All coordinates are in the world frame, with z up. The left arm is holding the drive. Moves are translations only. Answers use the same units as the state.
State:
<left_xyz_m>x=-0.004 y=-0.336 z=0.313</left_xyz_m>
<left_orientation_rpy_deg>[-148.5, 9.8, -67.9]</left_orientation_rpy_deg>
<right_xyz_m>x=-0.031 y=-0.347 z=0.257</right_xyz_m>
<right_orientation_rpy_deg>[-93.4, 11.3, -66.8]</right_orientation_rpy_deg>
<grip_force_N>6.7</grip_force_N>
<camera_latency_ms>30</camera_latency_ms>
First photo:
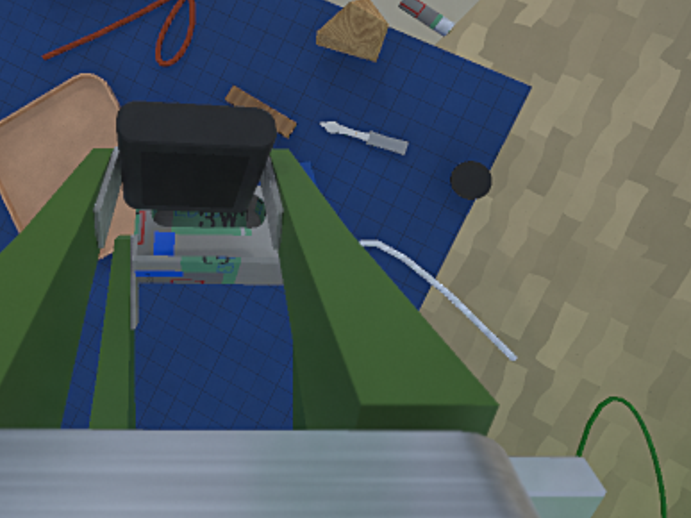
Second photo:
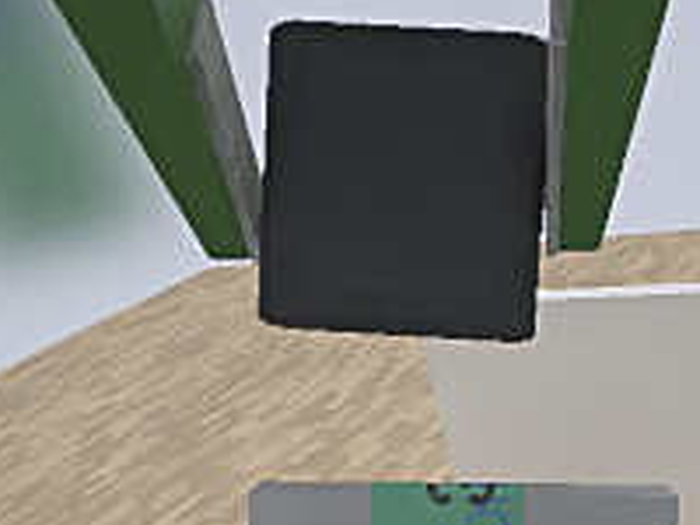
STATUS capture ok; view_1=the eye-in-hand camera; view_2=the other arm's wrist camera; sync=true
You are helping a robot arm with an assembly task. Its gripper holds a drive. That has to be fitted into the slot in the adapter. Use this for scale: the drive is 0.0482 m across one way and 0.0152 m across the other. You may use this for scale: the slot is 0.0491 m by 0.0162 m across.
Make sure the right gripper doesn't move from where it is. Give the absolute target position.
x=-0.031 y=-0.347 z=0.257
